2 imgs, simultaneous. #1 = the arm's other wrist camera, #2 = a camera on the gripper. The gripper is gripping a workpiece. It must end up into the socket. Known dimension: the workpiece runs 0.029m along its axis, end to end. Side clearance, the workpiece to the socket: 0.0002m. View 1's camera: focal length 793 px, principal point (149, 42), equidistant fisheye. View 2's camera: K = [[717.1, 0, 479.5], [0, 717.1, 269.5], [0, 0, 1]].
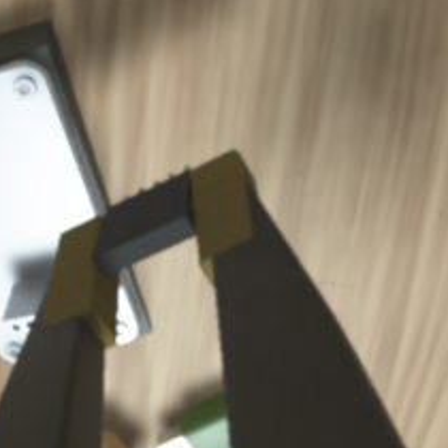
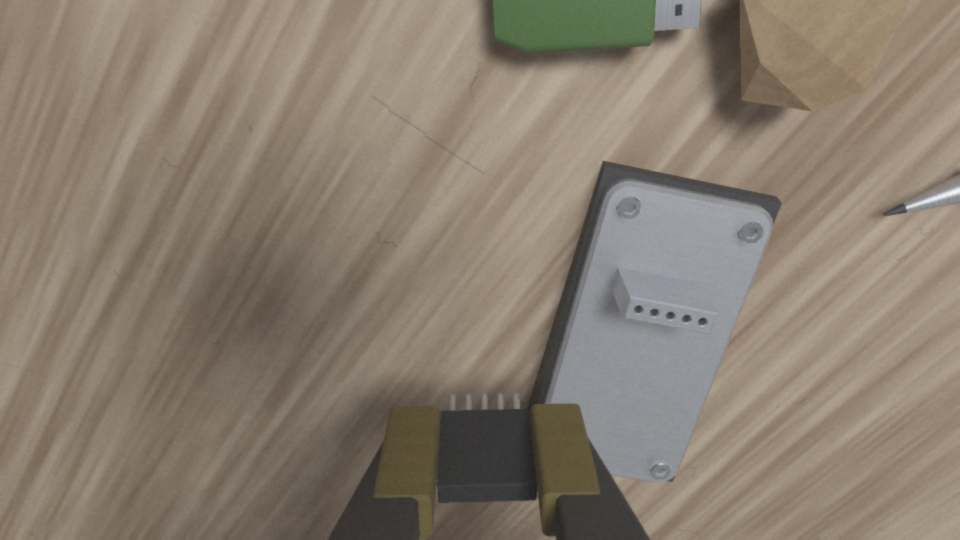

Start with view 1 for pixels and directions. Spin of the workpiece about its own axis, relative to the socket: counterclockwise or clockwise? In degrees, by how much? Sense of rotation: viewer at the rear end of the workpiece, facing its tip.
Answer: counterclockwise, 13°

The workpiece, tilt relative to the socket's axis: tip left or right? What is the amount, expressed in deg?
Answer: right, 5°

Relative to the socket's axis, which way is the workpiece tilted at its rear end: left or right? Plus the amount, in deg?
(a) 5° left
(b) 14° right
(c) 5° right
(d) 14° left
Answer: a

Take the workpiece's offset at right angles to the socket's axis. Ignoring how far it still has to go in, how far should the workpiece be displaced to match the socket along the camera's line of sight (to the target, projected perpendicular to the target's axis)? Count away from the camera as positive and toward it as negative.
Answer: +39.3 mm

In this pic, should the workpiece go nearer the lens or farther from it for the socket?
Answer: Farther

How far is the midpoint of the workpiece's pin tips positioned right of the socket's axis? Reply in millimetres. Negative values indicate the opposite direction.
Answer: 19.5

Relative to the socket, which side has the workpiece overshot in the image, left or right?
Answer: Right

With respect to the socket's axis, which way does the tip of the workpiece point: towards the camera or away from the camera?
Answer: away

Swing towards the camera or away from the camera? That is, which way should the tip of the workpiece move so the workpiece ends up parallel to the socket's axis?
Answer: towards
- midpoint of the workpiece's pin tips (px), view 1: (156, 183)
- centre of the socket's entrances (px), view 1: (44, 322)
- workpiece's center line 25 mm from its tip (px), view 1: (145, 238)
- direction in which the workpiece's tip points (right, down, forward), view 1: [0.09, -0.21, 0.97]
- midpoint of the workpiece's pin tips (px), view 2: (484, 396)
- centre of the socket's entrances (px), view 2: (670, 316)
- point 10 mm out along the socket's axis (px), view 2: (682, 339)
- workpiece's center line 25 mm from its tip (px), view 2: (486, 479)
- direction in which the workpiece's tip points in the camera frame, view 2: [-0.02, -0.48, 0.88]
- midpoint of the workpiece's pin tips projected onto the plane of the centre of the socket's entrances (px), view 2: (484, 395)
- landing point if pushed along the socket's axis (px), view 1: (156, 182)

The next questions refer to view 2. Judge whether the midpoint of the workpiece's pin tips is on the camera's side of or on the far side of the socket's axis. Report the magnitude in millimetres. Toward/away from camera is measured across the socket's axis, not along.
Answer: far side, 10.1 mm
